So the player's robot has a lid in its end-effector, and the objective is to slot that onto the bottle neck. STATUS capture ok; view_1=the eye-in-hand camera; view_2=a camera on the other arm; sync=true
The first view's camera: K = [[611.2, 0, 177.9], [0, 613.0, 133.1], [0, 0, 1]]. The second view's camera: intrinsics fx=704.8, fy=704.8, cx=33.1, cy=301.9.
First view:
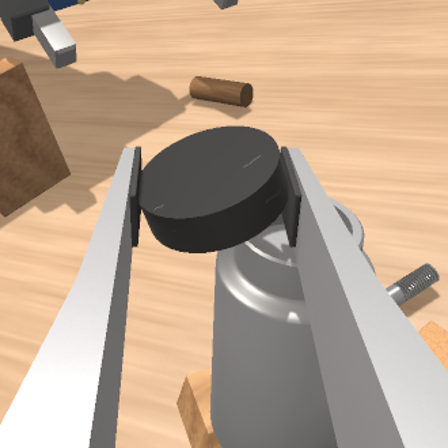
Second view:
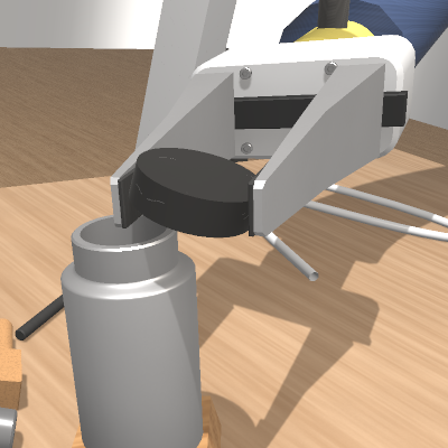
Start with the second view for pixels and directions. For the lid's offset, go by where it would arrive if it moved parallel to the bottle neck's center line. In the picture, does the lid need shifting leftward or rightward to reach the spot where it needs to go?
It needs shifting leftward.
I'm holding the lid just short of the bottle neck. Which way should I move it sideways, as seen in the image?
Left.
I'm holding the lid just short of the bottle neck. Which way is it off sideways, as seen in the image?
Right.
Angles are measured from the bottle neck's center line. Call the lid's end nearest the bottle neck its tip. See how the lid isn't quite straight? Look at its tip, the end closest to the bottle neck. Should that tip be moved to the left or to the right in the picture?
Right
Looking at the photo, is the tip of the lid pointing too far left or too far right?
It's pointing too far left.
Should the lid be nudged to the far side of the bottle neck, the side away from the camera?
Yes
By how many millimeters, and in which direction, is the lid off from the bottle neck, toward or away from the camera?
8 mm toward the camera
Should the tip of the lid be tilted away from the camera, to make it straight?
No
